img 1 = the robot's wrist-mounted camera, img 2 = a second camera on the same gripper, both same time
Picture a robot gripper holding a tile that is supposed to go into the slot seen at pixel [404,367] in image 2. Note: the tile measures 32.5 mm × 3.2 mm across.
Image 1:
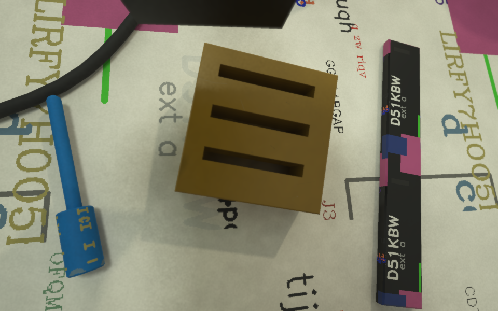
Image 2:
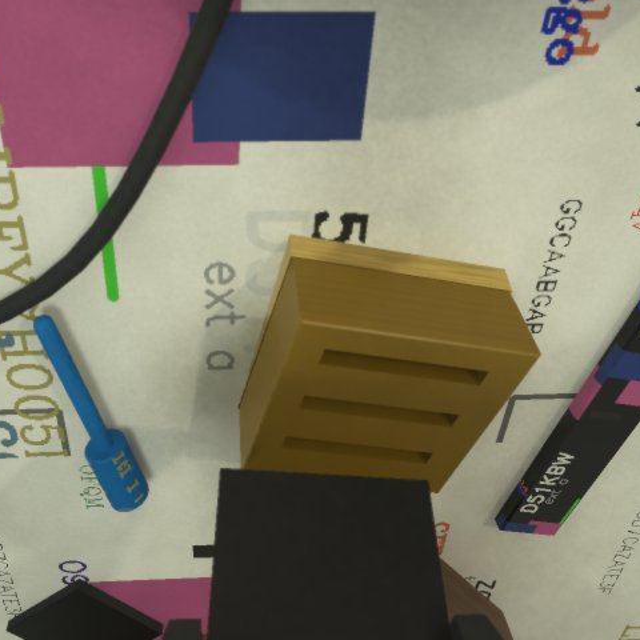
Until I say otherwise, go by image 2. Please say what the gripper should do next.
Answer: Tilt the tile's back end 6.3° right and 6.9° toward the camera, pivoting on its leading end. Turn it 11.3° clockwise, as seen from its back end. Shift the tile 18 mm right and 9 mm away from the camera. Then guide it straight in.
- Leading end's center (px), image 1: [211, 19]
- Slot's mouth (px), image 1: [268, 81]
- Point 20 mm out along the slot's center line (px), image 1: [286, 53]
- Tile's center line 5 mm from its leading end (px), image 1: [210, 8]
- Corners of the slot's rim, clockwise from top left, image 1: [220, 63], [315, 86], [313, 98], [217, 76]
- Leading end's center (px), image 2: [322, 477]
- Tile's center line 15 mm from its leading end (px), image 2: [326, 580]
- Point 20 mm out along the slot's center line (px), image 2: [430, 459]
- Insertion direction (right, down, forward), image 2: [-0.02, -0.62, 0.78]
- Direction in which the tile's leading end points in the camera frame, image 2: [0.05, -0.73, 0.68]
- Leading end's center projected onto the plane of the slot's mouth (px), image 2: [306, 354]
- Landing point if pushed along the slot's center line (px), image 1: [209, 67]
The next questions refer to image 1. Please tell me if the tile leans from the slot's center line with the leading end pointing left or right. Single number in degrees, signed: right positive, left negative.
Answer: 1.3
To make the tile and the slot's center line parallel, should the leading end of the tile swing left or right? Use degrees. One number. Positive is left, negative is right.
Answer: 1.3
